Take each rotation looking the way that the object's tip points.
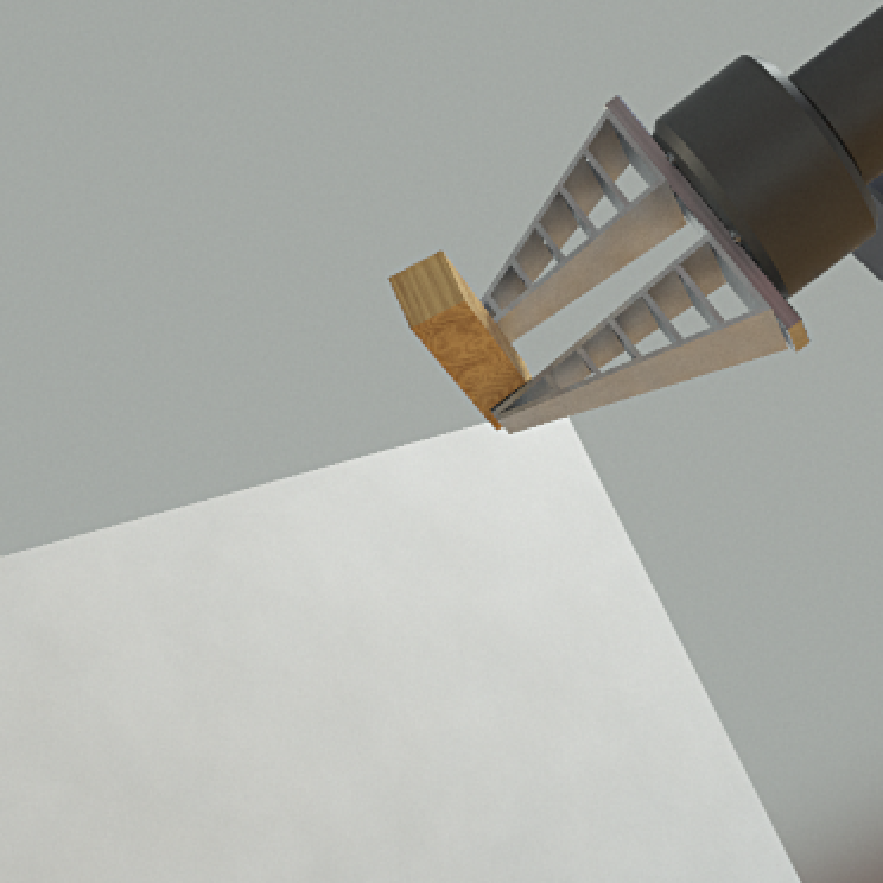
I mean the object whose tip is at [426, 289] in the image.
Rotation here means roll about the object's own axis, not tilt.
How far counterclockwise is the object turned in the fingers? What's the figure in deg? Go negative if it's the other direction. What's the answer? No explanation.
+11
